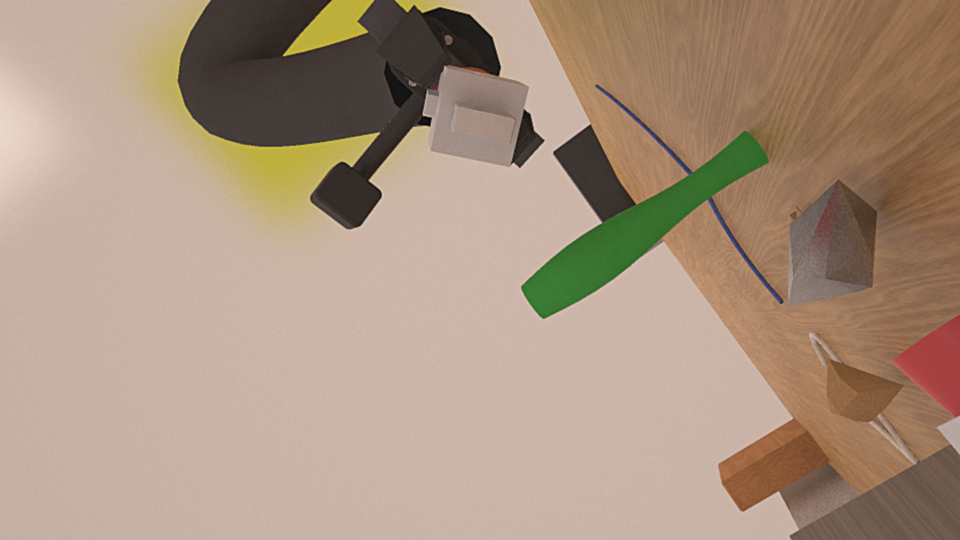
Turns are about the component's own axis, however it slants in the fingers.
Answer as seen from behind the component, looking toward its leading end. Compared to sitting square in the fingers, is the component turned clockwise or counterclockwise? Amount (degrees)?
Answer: 30° clockwise
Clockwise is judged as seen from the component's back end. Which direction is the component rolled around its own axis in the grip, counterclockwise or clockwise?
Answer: clockwise
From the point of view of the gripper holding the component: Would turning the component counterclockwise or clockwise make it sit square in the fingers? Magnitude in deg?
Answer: 30° counterclockwise
